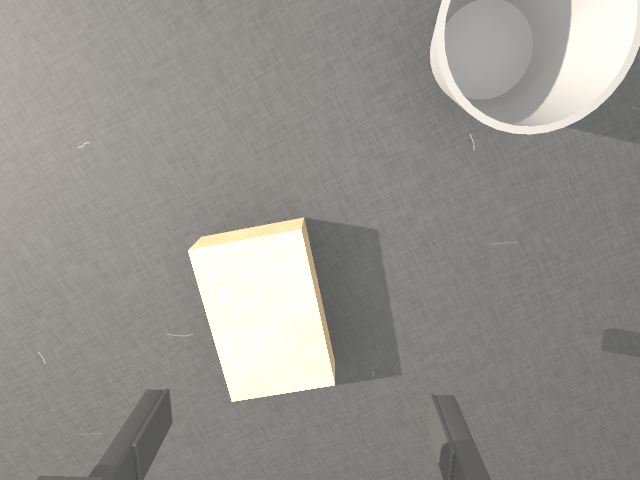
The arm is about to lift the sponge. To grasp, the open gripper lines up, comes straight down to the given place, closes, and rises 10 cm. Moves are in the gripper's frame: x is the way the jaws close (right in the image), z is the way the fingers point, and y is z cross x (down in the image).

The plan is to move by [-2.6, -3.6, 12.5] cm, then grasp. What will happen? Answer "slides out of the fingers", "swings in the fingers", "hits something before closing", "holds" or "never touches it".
slides out of the fingers
